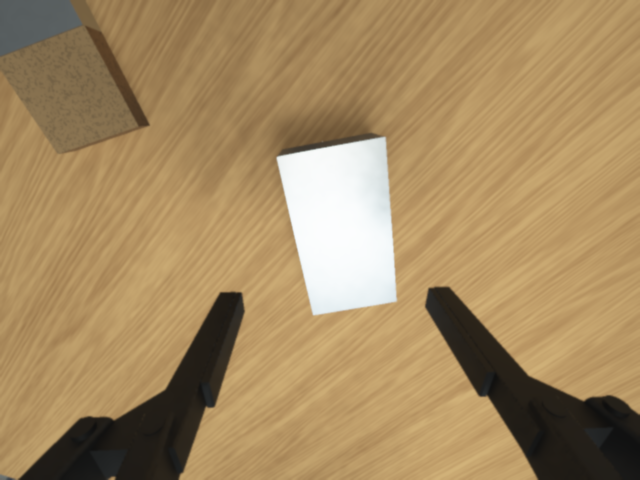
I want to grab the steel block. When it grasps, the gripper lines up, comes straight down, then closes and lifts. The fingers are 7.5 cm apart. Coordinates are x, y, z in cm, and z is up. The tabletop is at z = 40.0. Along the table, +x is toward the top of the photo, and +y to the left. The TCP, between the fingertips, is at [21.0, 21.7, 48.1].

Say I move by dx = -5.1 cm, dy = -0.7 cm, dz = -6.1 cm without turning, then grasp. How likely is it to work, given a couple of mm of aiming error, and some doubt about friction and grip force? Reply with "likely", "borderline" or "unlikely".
unlikely

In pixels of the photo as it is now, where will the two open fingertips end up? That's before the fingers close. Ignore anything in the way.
[281, 306] and [389, 304]

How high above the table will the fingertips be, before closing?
2.0 cm
